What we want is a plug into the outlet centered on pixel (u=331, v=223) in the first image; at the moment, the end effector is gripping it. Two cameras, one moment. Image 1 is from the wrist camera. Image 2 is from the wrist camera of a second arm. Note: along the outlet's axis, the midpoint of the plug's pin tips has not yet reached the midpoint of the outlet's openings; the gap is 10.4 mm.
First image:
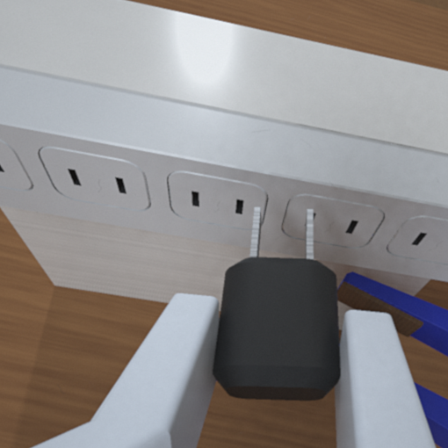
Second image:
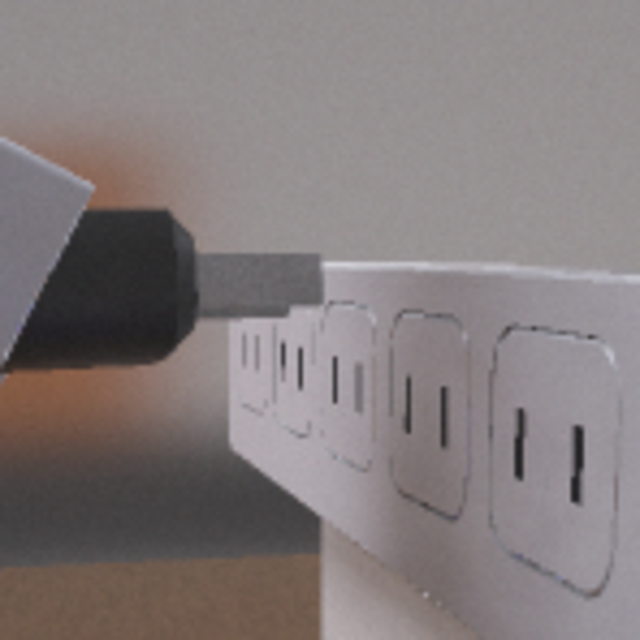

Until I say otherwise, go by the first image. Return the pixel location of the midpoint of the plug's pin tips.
x=283, y=214
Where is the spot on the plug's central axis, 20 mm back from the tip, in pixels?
x=280, y=287
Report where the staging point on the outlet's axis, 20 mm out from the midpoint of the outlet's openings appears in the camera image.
x=328, y=283
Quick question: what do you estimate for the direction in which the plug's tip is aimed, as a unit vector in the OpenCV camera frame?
[0.02, -0.83, 0.55]
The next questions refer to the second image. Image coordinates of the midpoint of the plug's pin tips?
x=306, y=286
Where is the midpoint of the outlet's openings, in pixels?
x=425, y=411
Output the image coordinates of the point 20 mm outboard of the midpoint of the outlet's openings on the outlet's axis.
x=253, y=415
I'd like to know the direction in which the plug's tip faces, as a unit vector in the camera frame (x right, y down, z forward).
[0.91, -0.09, 0.41]
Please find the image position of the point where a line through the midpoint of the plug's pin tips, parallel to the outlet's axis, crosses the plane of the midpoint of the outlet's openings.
x=387, y=286
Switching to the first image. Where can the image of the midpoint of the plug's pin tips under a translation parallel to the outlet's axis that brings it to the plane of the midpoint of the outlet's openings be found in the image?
x=287, y=183
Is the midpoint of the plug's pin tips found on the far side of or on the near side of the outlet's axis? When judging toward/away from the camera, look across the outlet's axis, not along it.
Near side
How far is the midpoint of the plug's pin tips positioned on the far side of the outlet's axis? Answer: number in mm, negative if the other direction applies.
-16.2
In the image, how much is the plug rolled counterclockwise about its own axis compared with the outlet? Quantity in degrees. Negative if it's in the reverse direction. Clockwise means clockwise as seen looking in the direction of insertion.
8.3
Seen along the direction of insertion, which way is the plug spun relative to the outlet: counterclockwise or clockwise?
It's spun counterclockwise.
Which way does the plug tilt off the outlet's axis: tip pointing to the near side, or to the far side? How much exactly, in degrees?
1.1 deg to the near side
